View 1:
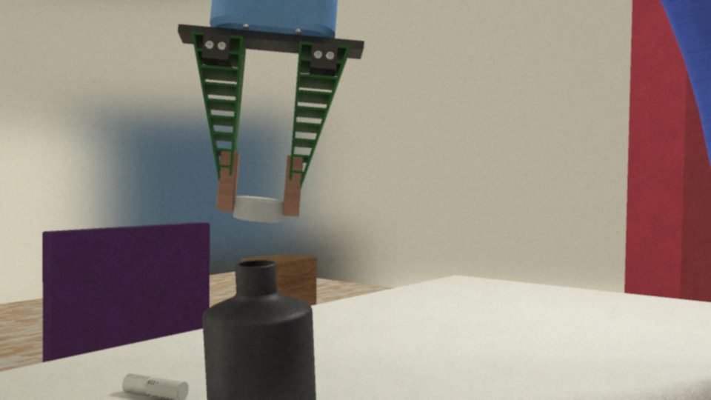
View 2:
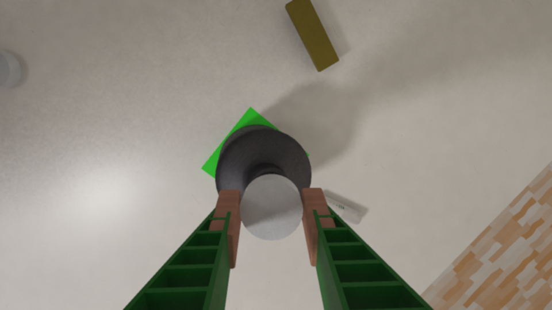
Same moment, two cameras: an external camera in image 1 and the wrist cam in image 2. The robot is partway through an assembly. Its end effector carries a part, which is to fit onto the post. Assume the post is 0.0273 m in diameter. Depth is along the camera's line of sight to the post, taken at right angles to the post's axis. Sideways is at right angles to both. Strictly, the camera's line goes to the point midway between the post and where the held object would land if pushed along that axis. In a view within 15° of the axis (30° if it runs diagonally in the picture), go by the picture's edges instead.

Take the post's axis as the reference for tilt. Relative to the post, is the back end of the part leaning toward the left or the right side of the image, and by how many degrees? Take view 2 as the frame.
Toward the left side, 8 degrees
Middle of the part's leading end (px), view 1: (257, 218)
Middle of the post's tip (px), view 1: (255, 263)
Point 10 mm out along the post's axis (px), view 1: (254, 248)
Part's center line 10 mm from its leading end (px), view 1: (259, 203)
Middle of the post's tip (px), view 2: (270, 188)
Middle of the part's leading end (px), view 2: (271, 202)
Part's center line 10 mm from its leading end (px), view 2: (271, 208)
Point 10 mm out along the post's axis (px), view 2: (272, 192)
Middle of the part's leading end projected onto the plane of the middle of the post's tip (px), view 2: (265, 188)
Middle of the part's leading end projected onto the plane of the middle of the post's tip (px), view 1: (259, 263)

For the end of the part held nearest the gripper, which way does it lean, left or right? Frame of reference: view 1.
right

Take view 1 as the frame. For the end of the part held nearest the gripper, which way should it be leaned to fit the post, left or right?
left
